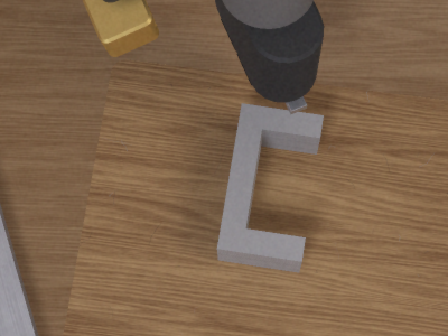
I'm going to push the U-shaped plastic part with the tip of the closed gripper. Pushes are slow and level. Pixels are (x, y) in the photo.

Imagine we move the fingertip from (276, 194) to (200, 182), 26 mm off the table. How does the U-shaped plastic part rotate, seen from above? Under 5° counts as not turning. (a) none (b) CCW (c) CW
c
